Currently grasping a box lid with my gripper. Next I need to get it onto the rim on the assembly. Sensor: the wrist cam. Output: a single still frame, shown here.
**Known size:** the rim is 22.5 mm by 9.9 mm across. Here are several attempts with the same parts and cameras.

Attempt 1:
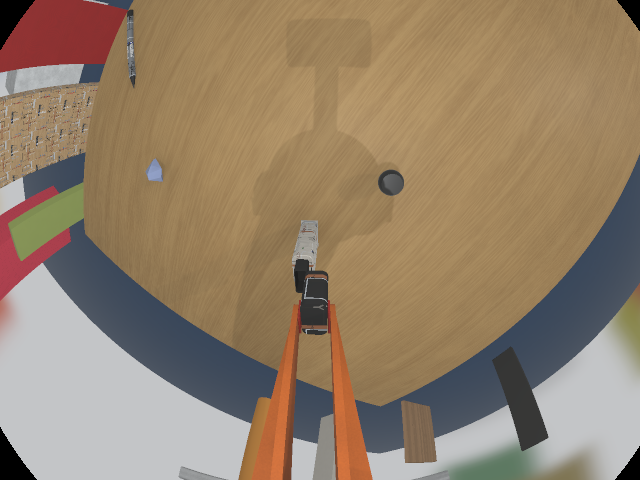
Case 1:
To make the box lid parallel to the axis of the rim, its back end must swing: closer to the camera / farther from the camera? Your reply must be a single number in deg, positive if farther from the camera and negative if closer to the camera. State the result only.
0
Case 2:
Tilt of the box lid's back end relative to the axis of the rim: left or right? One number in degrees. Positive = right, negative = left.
0

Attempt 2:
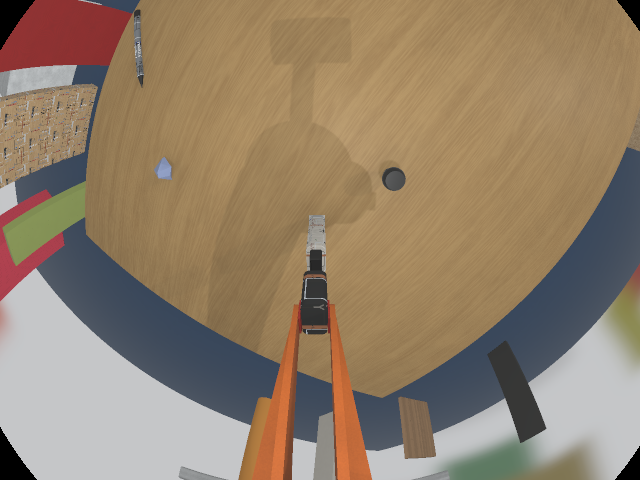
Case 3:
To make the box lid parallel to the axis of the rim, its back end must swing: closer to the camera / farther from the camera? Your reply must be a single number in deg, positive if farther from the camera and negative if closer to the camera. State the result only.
0
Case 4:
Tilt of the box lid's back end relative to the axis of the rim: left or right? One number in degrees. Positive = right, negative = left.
0

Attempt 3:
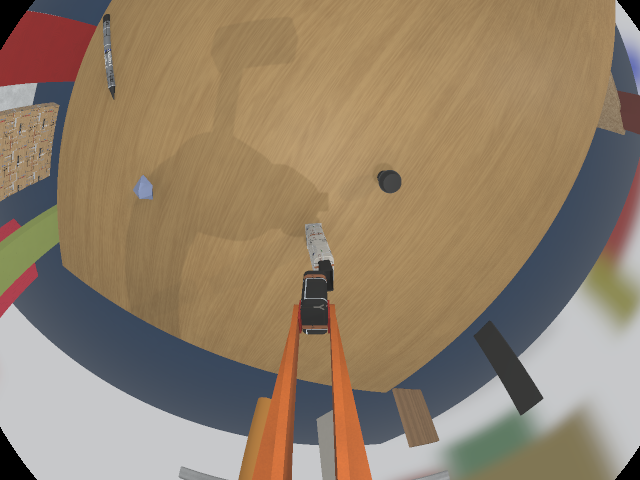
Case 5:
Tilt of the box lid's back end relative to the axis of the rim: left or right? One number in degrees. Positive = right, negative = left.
-9

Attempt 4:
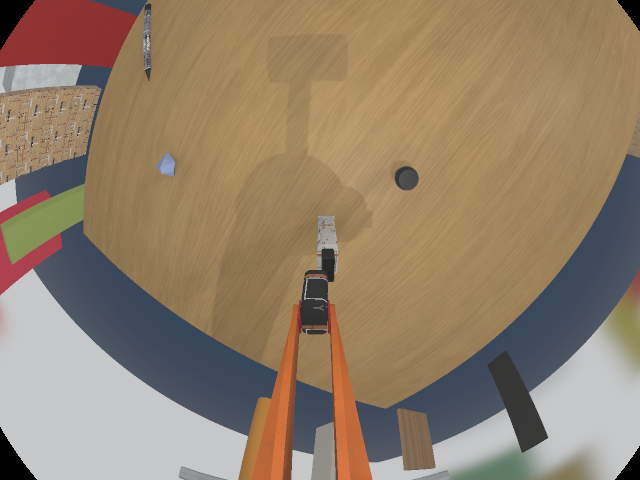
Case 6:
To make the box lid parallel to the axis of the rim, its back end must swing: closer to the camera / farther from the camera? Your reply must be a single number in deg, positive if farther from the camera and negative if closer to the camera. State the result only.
-4
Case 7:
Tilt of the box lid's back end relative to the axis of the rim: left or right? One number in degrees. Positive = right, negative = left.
-2

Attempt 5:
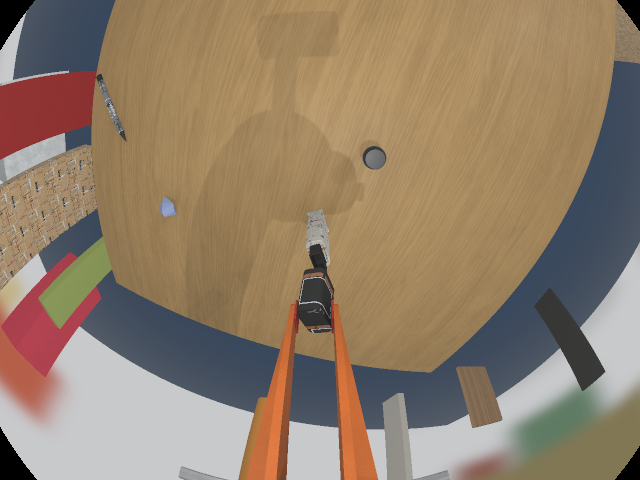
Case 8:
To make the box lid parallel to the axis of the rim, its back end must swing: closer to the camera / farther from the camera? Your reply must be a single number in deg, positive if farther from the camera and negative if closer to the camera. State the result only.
-10
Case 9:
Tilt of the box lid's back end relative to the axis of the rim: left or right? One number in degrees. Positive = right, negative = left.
-6

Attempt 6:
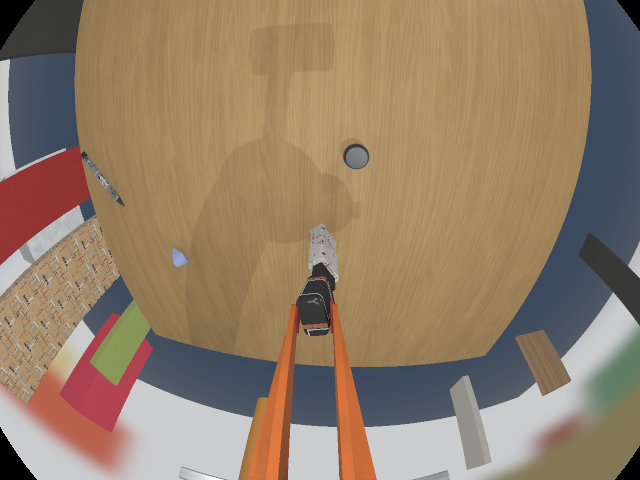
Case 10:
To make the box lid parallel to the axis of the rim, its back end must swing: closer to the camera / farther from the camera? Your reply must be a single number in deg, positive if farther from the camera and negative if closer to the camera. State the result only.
12
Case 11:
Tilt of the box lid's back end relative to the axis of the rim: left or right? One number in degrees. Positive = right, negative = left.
-9

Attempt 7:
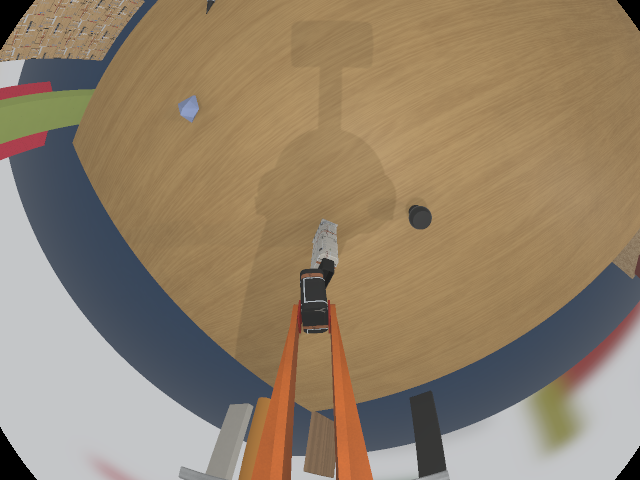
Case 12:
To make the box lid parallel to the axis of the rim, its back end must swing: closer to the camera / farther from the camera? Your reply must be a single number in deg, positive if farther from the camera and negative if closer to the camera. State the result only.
-8
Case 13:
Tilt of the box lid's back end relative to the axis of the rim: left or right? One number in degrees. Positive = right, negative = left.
7
